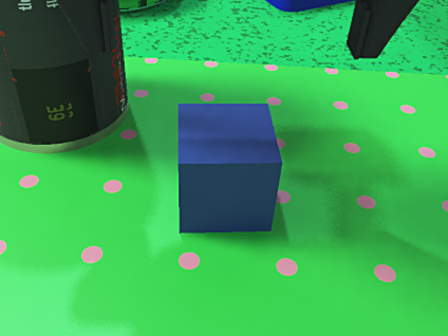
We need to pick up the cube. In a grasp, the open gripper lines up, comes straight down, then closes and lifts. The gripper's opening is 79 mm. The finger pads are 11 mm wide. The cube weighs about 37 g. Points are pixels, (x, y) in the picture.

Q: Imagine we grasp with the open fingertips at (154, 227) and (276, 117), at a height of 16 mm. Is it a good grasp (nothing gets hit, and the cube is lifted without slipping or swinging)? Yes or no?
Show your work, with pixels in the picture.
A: Way in: clear.
The fingers overlap it by 18 mm from their tips.
Width at the pads: 47 mm
Once gripped, the pads press on it head-on.
Weight: about 37 g
Center of mass: (224, 167), 2 mm horizontally from the middle of where it's gripped
The pads can hold that.
Answer: Yes
